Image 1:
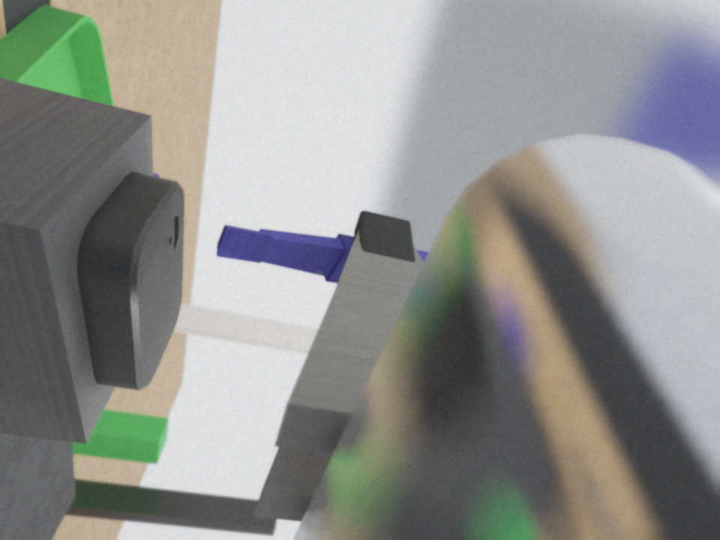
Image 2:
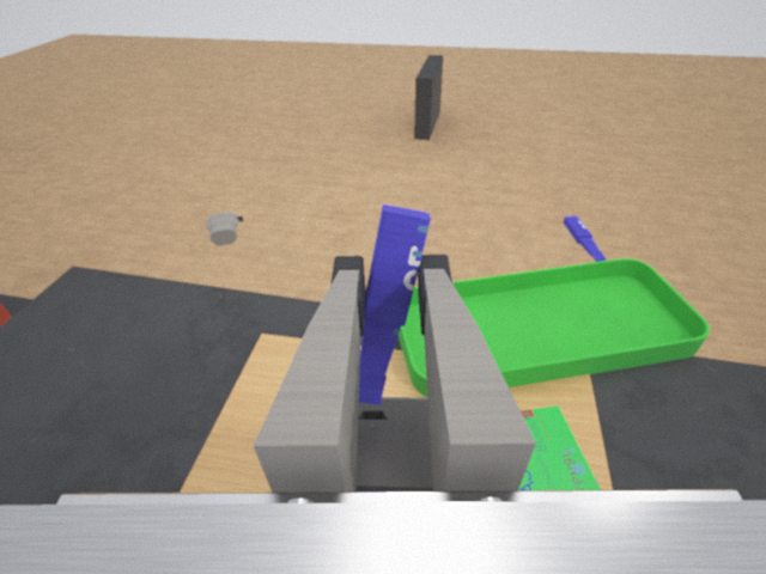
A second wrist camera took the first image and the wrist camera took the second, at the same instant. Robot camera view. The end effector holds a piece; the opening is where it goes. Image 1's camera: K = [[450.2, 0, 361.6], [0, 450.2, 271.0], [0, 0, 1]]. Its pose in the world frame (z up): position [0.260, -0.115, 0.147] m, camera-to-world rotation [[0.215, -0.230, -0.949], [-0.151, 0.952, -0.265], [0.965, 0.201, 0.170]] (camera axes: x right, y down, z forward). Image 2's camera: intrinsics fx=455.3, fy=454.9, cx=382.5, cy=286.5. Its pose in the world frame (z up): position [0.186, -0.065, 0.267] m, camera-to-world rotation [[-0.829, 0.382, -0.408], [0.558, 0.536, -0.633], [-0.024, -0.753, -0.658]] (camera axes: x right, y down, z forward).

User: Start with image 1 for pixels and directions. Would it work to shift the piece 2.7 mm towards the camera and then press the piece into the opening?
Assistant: Not yet. That move goes the wrong way. Swing the piece's tail end 22 degrees towards the camera, pivoting on its tip. Shift the piece 2.7 mm away from the camera. Then slide it straight in.
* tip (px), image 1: [221, 238]
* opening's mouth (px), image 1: [176, 230]
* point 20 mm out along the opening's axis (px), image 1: [251, 246]
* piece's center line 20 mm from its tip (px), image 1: [290, 250]
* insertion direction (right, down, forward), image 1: [-0.96, -0.20, -0.17]
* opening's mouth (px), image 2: [372, 415]
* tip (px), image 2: [365, 400]
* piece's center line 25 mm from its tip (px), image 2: [378, 340]
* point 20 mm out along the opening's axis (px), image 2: [370, 382]
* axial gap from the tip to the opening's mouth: 12.0 mm
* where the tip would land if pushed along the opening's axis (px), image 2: [367, 419]
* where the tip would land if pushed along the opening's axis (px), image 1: [174, 228]

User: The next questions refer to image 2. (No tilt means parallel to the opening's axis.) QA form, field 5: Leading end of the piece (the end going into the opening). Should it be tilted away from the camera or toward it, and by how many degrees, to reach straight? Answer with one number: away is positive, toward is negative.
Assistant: 17°
